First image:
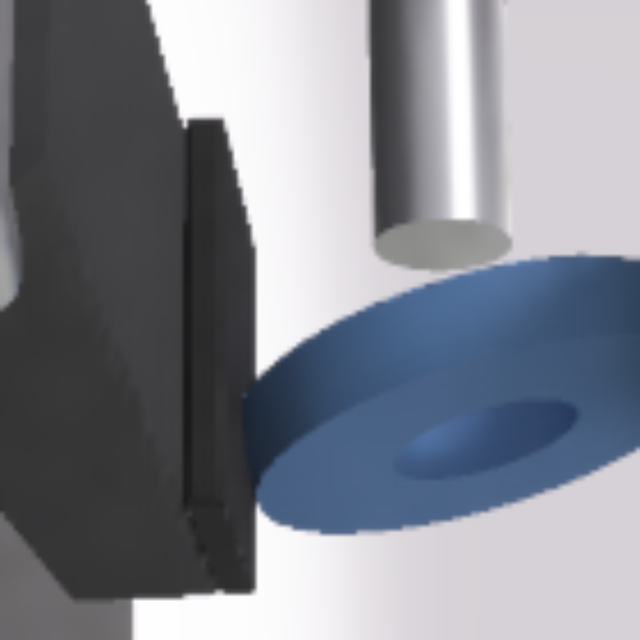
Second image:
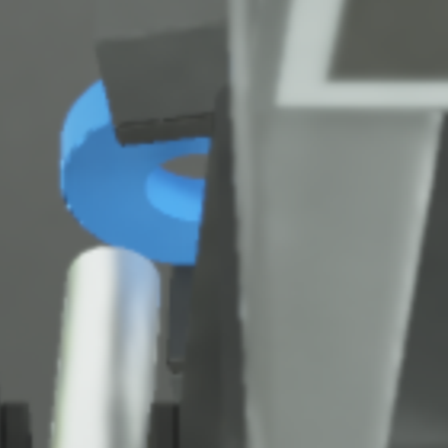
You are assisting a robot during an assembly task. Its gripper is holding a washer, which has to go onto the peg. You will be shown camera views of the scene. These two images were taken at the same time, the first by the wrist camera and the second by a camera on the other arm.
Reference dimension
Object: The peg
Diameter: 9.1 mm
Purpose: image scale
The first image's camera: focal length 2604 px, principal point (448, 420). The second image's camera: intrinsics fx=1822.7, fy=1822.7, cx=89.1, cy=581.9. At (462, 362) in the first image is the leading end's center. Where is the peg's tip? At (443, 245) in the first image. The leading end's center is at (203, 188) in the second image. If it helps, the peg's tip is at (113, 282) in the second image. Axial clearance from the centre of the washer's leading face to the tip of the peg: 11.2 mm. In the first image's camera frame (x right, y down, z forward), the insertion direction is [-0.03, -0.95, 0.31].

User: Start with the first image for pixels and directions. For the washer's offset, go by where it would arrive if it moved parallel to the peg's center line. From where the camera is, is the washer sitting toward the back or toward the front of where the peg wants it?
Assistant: front
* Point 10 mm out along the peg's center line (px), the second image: (118, 213)
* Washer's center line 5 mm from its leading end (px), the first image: (485, 437)
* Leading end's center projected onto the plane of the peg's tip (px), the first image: (456, 192)
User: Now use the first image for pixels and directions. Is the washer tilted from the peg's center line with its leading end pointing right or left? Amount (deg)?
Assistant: 14 degrees left
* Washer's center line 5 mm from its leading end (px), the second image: (203, 146)
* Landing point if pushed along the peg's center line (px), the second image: (200, 265)
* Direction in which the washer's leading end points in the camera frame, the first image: [-0.27, -0.91, 0.32]
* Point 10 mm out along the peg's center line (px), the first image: (447, 390)
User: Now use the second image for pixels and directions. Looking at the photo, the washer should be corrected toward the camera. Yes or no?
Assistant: No
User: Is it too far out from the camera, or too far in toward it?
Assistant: Too far in toward the camera, 2.8 mm.
